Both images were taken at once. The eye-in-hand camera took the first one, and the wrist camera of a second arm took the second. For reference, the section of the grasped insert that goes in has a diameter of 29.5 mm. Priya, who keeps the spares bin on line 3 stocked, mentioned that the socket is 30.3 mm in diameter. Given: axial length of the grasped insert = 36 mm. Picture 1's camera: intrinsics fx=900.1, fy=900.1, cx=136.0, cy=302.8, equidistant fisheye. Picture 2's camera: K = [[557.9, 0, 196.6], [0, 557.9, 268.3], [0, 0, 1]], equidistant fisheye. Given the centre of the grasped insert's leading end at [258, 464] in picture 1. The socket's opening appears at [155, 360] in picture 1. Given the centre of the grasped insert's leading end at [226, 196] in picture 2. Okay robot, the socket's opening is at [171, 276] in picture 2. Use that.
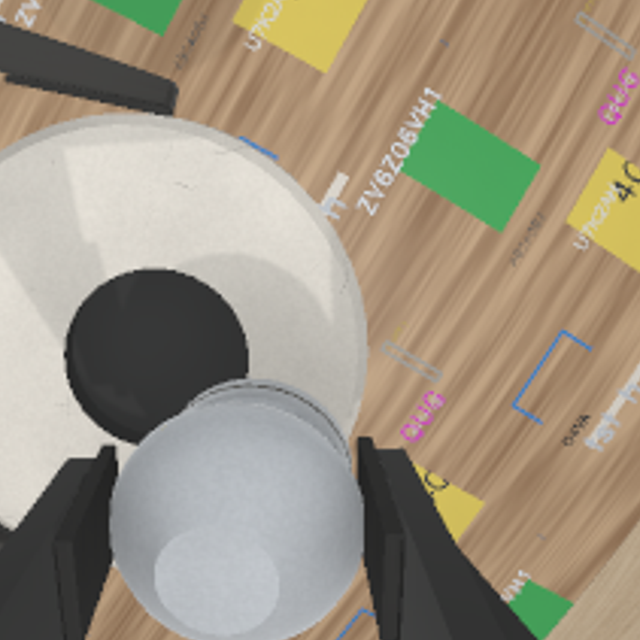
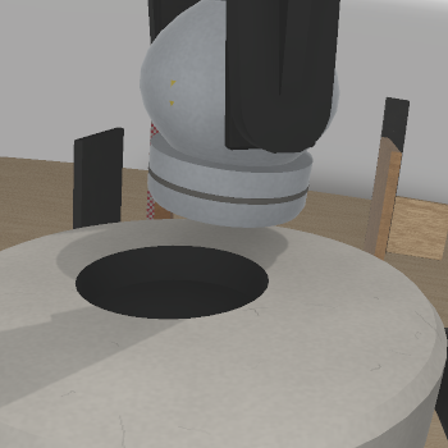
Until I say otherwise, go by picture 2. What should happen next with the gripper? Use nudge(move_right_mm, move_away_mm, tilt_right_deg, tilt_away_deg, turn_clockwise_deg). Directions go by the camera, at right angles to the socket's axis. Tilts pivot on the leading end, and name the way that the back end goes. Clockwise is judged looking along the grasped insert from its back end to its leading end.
nudge(-9.1, -20.4, -6, 7, 0)
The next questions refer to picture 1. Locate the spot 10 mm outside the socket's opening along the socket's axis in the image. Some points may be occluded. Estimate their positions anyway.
[148, 377]
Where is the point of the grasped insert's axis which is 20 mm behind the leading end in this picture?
[237, 523]
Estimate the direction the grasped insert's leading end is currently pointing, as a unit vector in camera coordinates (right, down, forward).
[0.27, -0.24, 0.93]
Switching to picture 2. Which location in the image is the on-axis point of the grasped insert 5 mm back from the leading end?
[229, 171]
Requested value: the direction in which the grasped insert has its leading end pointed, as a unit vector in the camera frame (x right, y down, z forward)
[-0.10, 0.88, 0.46]
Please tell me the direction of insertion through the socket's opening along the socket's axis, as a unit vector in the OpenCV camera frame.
[0.00, 0.93, 0.36]
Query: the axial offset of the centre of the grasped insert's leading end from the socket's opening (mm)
7.8
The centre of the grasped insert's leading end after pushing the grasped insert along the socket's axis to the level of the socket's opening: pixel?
[225, 236]
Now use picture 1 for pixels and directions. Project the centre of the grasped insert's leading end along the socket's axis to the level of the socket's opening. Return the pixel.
[259, 447]
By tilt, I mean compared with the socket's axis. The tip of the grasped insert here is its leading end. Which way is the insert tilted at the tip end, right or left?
Right
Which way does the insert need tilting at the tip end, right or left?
Left
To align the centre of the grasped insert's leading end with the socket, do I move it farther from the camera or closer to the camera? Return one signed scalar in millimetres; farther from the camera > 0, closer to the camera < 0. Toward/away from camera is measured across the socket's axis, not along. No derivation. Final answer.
-11.3
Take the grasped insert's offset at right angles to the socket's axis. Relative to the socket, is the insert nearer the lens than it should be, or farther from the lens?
Farther
